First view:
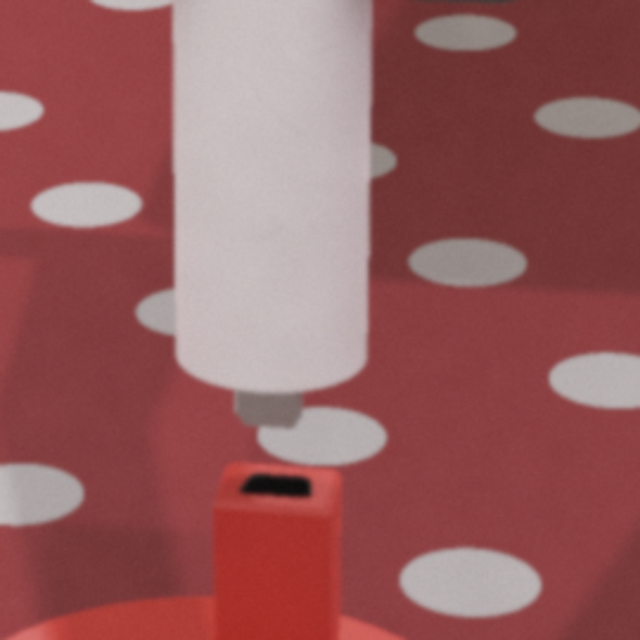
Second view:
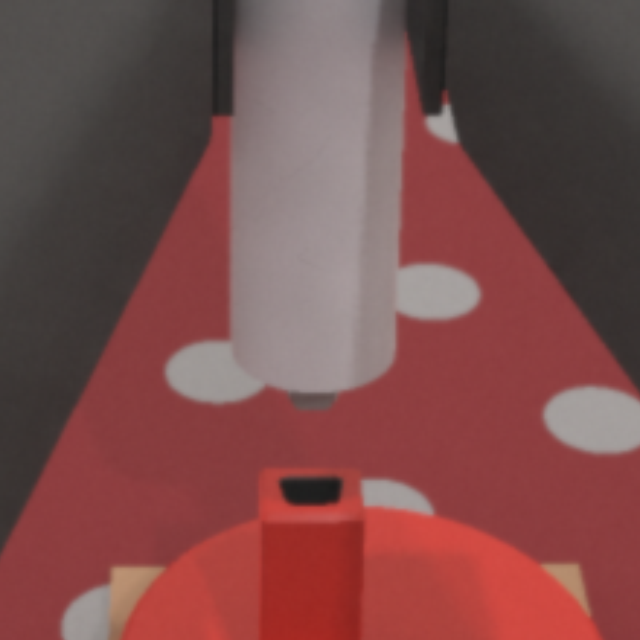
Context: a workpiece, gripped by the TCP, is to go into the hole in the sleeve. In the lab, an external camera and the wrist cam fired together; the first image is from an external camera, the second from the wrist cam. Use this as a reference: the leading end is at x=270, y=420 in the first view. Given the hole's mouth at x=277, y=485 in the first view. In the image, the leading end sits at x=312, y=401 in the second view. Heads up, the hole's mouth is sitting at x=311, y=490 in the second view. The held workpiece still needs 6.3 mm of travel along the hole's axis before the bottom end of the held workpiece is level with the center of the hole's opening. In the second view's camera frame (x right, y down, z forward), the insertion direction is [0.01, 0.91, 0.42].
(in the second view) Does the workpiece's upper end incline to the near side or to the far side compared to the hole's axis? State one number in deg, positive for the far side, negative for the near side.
0
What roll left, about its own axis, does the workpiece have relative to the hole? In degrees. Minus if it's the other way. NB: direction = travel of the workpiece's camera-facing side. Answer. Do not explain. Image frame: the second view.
0
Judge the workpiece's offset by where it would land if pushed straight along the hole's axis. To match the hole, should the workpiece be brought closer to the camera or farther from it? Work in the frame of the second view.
Closer
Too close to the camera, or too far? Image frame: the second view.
Too far.
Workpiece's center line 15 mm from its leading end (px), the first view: x=271, y=211
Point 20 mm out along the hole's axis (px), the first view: x=279, y=212
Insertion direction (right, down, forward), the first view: [0.06, 0.91, 0.42]
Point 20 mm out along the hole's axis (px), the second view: x=315, y=268
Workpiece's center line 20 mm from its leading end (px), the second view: x=316, y=173
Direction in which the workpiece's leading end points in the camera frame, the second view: [0.01, 0.91, 0.42]
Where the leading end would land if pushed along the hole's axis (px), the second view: x=311, y=468
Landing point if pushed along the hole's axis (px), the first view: x=270, y=504
